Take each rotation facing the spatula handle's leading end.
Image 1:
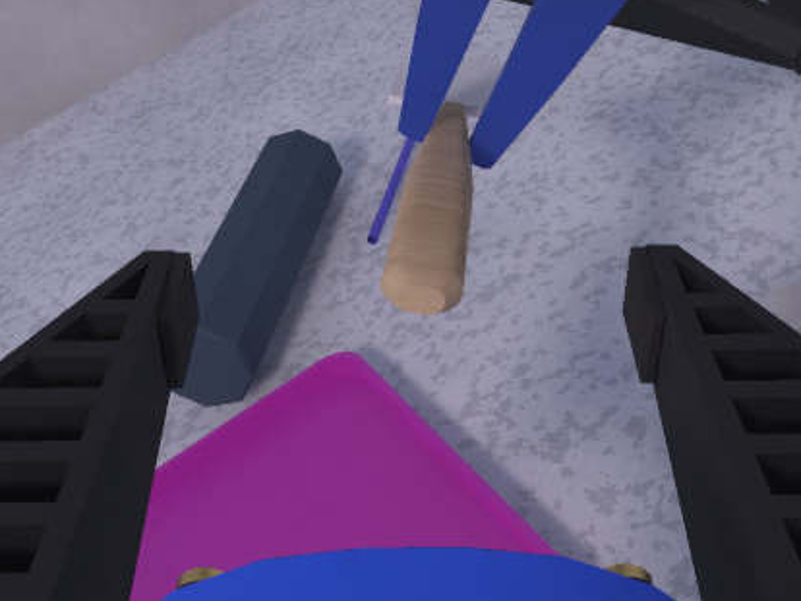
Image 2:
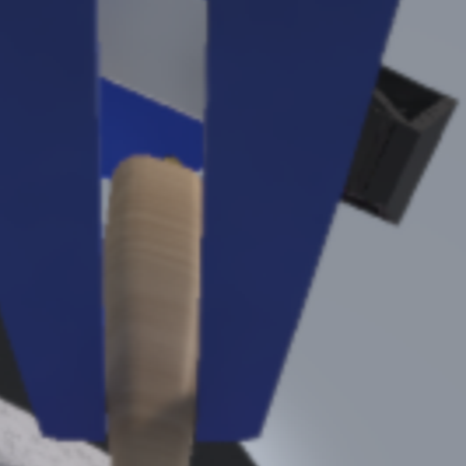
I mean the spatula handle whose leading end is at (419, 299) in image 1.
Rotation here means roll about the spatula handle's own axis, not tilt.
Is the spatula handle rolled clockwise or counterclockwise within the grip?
counterclockwise

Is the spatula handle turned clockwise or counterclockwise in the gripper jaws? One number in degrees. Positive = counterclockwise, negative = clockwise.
+16
